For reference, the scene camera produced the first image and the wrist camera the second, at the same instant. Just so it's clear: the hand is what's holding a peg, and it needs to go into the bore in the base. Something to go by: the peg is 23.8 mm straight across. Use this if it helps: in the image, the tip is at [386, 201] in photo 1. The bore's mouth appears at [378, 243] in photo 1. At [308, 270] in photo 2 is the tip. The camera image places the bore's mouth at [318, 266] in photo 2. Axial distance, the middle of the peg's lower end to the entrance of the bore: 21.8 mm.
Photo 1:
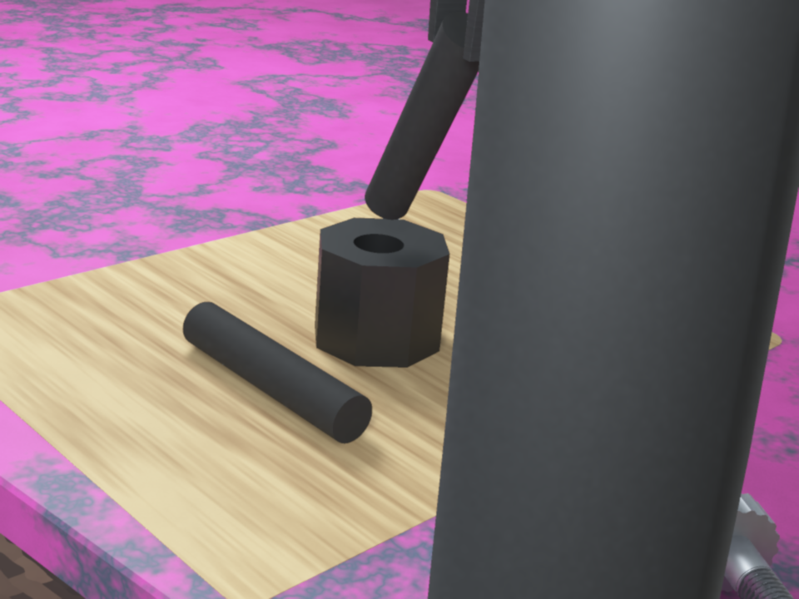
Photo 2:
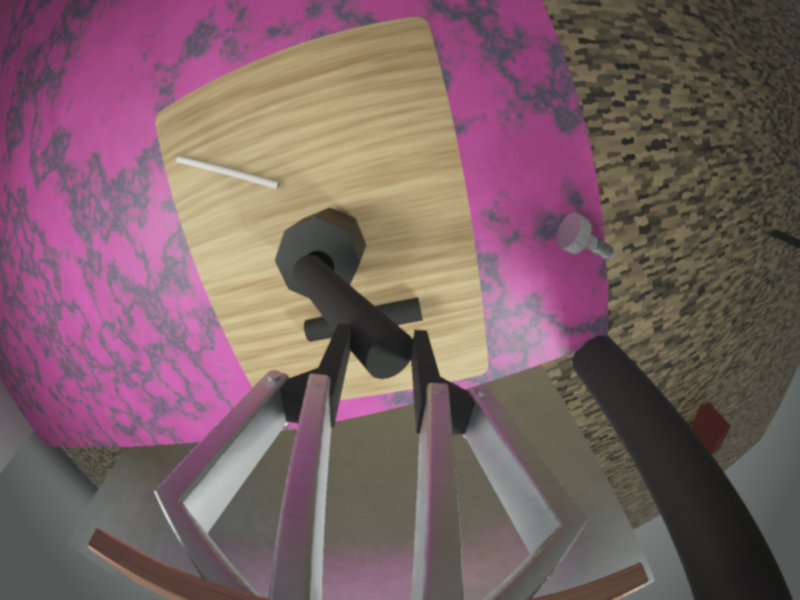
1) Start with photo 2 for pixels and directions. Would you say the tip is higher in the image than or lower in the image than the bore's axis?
Higher
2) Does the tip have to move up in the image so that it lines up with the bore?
No
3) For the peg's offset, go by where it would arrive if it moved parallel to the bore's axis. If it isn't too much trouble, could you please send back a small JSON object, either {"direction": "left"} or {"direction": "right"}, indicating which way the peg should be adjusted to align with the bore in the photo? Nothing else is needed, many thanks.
{"direction": "right"}
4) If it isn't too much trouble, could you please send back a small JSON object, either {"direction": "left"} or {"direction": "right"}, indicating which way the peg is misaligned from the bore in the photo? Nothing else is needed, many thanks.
{"direction": "left"}
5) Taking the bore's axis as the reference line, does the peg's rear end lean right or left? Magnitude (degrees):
Right, 31°
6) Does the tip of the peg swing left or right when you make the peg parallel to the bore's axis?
Right
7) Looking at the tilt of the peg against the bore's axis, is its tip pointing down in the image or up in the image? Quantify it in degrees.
Up, 2°
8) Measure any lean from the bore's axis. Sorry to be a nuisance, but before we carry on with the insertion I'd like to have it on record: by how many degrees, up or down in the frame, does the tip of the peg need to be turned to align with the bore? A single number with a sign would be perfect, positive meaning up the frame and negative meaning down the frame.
-2°
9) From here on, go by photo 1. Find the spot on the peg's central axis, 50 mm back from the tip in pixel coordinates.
[418, 135]
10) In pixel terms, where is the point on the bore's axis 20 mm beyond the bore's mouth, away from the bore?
[381, 206]
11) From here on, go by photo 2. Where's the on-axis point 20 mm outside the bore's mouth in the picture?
[312, 275]
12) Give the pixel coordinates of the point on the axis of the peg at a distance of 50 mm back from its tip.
[332, 296]
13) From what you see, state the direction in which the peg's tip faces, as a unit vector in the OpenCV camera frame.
[-0.53, -0.38, 0.76]
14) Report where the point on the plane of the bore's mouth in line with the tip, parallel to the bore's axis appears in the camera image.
[315, 261]
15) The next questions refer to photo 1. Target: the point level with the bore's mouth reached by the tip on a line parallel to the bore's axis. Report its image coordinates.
[383, 241]
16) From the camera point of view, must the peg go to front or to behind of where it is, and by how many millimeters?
To front, 3.8 mm
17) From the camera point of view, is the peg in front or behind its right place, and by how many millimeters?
Behind, 3.8 mm
